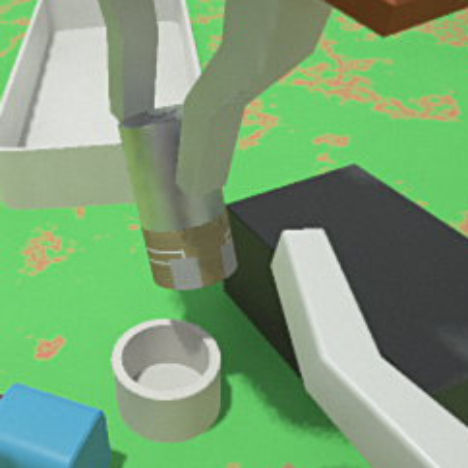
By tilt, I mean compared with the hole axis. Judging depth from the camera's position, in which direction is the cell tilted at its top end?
Away from the camera's position
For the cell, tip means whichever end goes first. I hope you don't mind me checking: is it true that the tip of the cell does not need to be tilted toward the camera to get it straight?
Yes
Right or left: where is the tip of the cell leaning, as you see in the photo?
right
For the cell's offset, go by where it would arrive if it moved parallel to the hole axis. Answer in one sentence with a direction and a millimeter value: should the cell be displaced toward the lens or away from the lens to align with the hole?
It should be displaced 15.9 mm toward the lens.
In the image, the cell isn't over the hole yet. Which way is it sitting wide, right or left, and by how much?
Right, 10.1 mm
